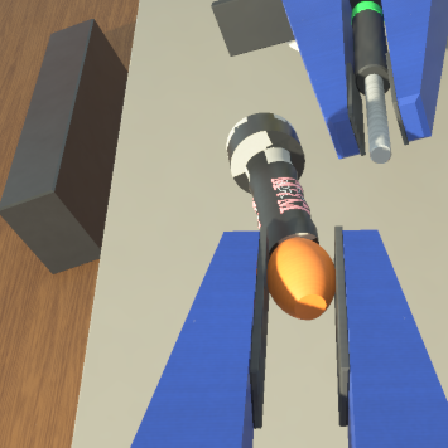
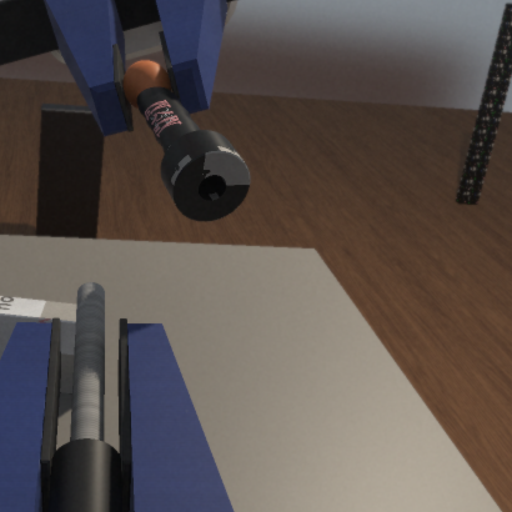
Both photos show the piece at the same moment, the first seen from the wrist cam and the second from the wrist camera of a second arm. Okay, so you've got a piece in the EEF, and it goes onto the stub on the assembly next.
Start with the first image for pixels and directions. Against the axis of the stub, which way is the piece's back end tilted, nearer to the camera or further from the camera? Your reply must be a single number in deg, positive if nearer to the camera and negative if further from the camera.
3
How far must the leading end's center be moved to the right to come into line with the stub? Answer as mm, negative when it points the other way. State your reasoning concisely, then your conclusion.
Leading end at (262, 144), stub at (380, 155)
Gap along the axis ≈ 12.9 mm
Pushed straight on, it lands at (266, 119)
Its miss has a component of 115.1 px to the left
Scale that way ≈ 3.87 px/mm
Offset = 115.1 / 3.87 = 29.7 mm
Answer: 29.7
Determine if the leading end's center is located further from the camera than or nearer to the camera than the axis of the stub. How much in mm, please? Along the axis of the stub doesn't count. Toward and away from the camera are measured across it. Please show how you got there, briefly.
The first image: leading end at (262, 144), stub at (380, 155)
The second image: leading end at (212, 187), stub at (91, 292)
Let g be the gap along the axis, d the offset away from the first image's camera, and s the offset to the right in the first image
s ≈ -29.7 mm
In the first image it looks -5.3 mm out along the axis: 0.5 g + 0.86 d + 0.12 s = -5.3
In the second image it looks 22.6 mm out along the axis: 0.61 g - 0.75 d - 0.25 s = 22.6
Solving: g = 13.1 mm, d = -9.6 mm
Answer: nearer, 9.6 mm
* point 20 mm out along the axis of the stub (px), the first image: (384, 196)
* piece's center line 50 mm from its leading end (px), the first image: (296, 259)
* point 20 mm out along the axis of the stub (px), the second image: (92, 239)
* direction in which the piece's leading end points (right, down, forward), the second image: [0.24, 0.53, -0.81]
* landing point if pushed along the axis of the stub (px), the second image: (219, 220)
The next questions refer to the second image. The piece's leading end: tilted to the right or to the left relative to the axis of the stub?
right
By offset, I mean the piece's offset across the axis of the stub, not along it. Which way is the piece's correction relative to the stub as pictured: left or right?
Left
